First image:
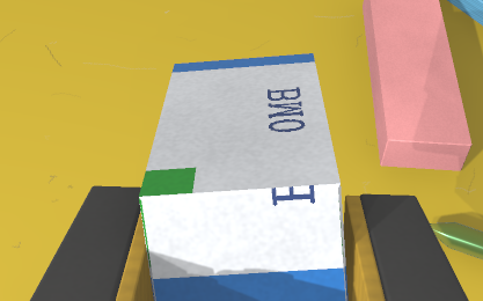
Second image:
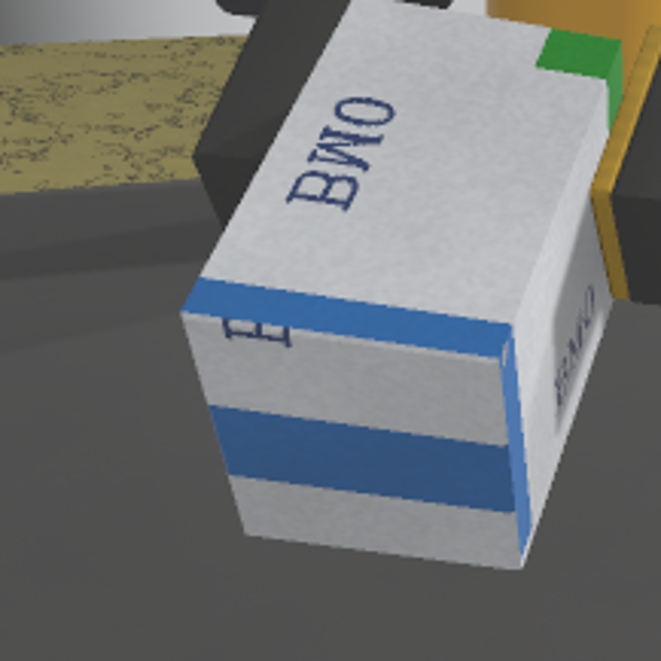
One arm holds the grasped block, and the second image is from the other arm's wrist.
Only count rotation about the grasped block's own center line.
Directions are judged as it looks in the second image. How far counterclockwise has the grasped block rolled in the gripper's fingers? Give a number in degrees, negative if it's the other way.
-6
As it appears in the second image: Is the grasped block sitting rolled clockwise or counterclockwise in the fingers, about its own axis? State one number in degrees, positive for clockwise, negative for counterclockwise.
6
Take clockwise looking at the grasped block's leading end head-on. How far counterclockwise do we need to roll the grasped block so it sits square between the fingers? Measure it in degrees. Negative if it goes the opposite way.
6
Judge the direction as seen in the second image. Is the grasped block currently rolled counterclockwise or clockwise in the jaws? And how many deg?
clockwise, 6 deg
